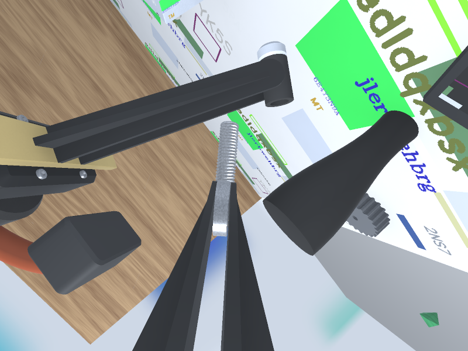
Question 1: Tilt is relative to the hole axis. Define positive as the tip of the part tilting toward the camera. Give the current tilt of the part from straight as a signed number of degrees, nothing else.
-15.9
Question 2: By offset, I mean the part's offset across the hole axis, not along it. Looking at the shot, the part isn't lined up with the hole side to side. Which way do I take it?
Right
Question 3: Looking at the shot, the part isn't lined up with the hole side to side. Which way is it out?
Left
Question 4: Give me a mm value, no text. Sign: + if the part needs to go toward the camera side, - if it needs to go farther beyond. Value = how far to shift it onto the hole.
-11.9
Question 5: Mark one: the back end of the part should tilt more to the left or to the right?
right
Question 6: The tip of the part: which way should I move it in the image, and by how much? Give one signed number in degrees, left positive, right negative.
11.3°
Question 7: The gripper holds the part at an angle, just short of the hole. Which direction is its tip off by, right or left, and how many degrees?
Right, 11.3 degrees
